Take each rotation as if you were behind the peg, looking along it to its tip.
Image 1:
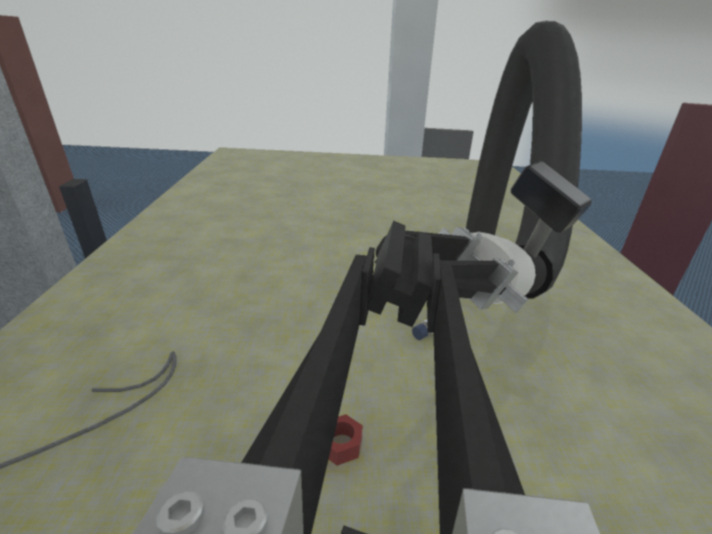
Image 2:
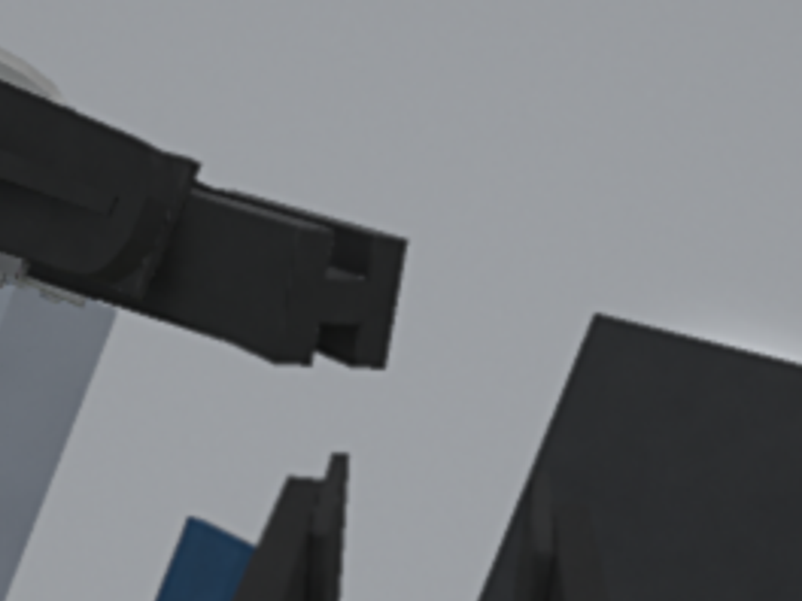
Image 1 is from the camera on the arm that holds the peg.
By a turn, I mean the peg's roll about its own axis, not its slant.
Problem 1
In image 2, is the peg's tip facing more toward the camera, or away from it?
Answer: Toward
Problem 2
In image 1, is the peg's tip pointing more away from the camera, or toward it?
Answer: Away
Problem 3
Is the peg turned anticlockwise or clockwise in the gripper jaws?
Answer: Clockwise
